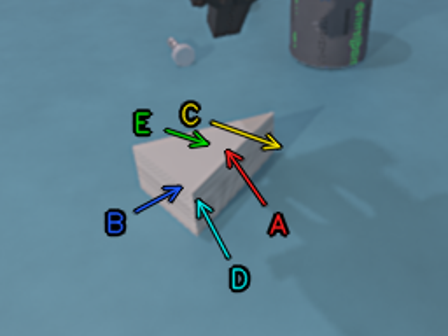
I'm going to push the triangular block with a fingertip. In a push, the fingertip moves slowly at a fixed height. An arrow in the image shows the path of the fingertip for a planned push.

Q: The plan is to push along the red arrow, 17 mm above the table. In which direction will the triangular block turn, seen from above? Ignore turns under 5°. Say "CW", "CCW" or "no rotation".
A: CCW
